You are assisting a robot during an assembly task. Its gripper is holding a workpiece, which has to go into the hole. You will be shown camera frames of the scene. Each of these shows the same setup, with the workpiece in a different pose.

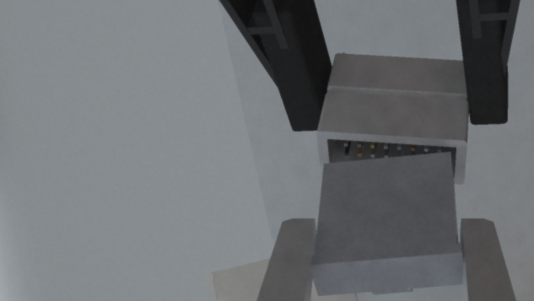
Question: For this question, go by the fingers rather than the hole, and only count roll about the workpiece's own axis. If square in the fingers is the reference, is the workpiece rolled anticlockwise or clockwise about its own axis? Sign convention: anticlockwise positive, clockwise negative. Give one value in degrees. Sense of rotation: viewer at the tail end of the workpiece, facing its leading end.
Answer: 7
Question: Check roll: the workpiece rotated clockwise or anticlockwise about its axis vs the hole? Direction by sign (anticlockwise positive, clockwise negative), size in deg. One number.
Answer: 7
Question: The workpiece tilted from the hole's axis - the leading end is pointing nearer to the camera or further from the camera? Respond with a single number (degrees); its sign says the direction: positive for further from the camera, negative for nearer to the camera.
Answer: 5
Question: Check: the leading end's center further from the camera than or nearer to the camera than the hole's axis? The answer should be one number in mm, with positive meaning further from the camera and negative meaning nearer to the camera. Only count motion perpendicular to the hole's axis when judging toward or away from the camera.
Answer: 0

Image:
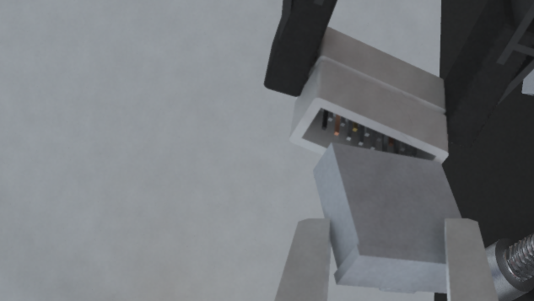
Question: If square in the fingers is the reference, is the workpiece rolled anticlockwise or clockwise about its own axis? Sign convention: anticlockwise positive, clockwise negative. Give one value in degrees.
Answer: -30
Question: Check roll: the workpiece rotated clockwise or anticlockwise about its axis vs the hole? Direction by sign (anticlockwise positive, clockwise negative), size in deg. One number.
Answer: 0
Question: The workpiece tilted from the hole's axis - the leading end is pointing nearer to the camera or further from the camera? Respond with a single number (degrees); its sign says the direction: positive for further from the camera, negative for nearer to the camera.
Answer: -7
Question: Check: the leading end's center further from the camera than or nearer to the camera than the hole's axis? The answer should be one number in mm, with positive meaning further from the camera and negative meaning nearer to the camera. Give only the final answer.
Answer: 1

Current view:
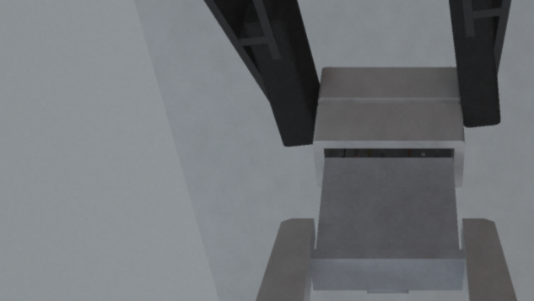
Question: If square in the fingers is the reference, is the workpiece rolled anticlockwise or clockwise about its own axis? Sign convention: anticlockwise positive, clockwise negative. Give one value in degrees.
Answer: 0
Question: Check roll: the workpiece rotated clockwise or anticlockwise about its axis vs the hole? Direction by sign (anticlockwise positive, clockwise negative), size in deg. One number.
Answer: 0
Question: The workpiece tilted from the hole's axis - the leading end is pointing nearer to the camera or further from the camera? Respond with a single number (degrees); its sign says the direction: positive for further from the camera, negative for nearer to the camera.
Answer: 0
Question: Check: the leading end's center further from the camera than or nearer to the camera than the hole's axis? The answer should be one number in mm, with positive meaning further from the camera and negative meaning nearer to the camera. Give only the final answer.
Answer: 0

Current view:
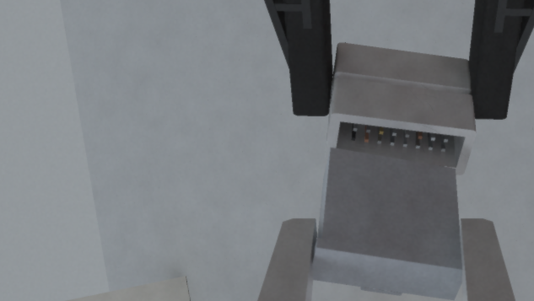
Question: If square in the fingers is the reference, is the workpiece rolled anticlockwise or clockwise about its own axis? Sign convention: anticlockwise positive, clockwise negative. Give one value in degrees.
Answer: -13
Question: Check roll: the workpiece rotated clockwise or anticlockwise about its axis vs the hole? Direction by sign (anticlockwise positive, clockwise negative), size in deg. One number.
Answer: -4
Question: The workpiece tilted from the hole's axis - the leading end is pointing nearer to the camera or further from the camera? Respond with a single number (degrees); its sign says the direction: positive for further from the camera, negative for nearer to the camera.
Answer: 1
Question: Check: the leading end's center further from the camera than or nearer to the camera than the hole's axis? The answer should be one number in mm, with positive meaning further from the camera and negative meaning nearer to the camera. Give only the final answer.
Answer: 0
